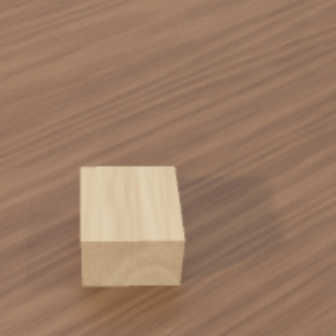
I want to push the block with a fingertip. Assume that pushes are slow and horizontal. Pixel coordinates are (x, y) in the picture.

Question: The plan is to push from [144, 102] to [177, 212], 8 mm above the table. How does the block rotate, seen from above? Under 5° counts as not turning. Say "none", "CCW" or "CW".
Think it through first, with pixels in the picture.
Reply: In the picture, it goes mostly down.
The center of mass is at [129, 224].
The push's line passes right of the center of mass.
Pushing down, right of the center of mass, turns it clockwise.
Answer: CW
